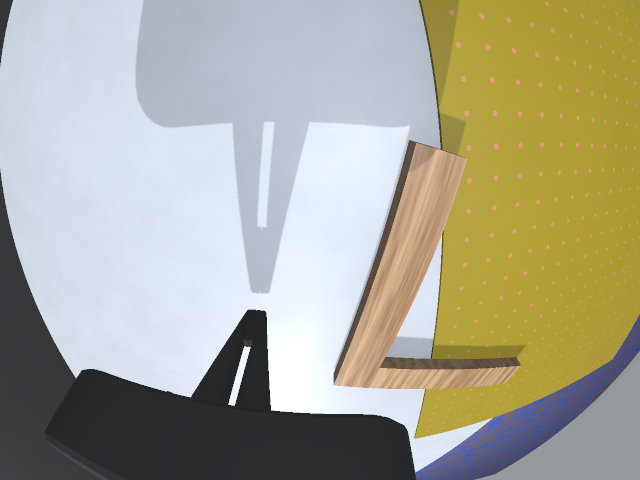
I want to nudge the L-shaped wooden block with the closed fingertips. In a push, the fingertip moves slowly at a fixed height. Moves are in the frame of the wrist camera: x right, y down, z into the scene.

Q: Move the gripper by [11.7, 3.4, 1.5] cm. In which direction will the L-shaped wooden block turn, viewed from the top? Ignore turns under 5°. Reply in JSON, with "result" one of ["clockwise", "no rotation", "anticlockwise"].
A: {"result": "anticlockwise"}
